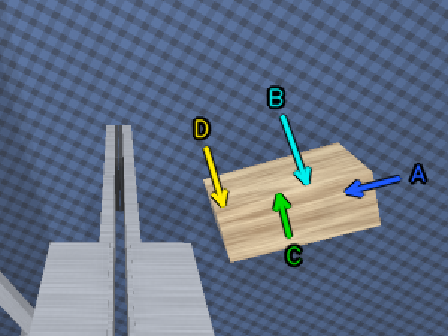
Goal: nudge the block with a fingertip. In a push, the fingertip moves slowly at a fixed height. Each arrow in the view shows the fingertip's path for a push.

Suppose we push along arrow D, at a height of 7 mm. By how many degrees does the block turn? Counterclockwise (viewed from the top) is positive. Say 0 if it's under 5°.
26
